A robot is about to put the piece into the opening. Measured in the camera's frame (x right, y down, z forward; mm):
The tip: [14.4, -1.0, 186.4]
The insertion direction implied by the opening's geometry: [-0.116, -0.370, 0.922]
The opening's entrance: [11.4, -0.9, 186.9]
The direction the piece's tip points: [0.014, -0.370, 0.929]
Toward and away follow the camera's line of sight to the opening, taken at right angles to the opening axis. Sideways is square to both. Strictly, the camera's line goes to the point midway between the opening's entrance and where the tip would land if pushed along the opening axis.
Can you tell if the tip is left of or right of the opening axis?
right
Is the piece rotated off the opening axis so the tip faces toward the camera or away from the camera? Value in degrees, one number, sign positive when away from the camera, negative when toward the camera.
3
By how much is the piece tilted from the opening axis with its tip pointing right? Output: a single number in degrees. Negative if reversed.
7
